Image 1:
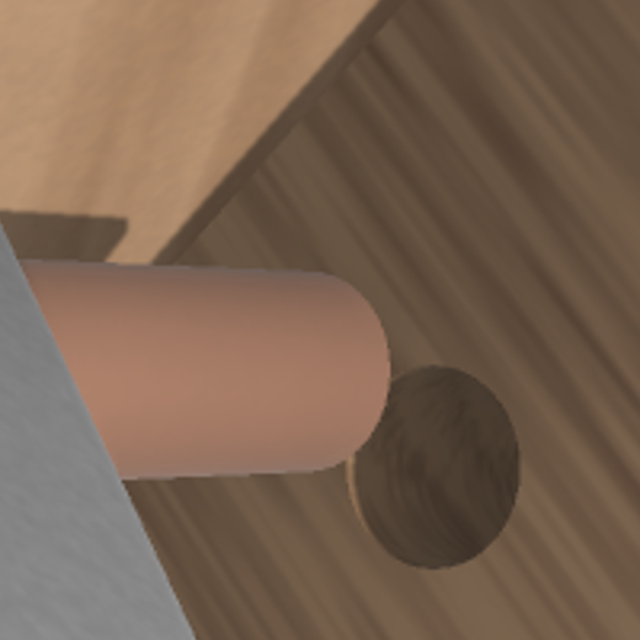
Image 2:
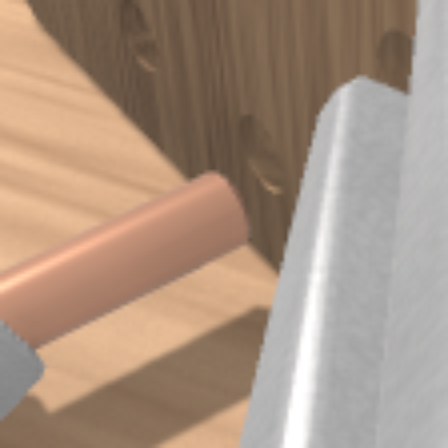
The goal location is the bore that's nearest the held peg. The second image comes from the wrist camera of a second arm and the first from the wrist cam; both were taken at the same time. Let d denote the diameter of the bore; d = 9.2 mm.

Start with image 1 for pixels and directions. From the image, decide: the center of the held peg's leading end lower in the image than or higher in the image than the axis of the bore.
Higher
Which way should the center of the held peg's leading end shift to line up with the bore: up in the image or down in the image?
Down
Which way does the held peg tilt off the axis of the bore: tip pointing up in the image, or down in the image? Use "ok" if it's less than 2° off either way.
ok
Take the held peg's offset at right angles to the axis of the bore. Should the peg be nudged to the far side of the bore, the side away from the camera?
No
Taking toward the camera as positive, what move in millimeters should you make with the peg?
3 mm
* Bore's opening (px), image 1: (431, 467)
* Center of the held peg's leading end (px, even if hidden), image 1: (316, 371)
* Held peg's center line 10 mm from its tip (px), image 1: (175, 371)
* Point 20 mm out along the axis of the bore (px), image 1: (149, 479)
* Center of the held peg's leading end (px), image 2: (232, 206)
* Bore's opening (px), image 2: (261, 153)
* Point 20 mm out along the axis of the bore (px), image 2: (99, 231)
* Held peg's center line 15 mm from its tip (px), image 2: (112, 264)
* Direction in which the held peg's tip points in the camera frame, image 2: [0.79, -0.42, 0.46]
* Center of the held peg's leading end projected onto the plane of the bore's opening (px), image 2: (264, 190)
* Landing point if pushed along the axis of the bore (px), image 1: (369, 371)
